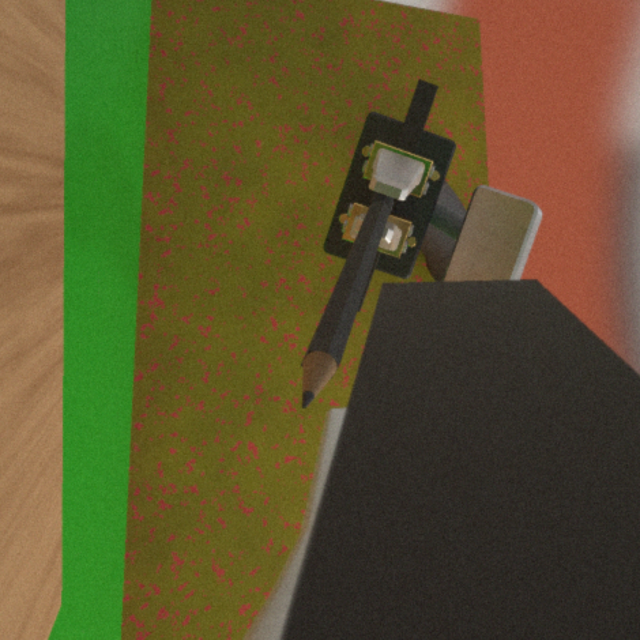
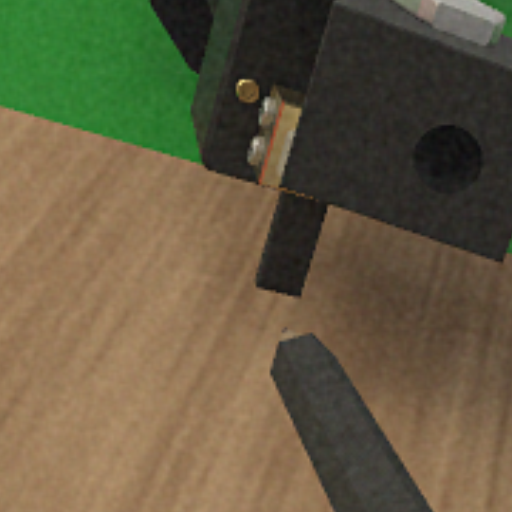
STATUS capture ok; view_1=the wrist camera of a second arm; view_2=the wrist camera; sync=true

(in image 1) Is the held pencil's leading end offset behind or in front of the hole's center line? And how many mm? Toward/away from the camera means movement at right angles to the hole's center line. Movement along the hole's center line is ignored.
18.9 mm behind
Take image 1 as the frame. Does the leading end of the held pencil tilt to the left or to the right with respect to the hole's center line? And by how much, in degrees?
1° left
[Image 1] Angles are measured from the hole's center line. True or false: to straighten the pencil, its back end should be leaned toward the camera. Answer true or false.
false
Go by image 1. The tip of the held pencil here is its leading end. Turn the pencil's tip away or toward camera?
toward
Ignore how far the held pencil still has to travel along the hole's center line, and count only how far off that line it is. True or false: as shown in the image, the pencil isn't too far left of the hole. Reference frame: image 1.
False
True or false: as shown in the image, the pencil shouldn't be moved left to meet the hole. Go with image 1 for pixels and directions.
True
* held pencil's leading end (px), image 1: (304, 407)
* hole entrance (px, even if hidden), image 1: (451, 350)
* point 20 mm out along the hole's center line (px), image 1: (445, 317)
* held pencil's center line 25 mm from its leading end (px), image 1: (333, 331)
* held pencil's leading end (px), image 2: (284, 331)
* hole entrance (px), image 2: (448, 159)
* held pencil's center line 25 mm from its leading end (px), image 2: (322, 400)
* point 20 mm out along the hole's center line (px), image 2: (446, 188)
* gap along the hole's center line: 10.3 mm
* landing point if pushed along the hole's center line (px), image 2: (295, 308)
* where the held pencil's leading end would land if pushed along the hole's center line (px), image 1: (291, 433)
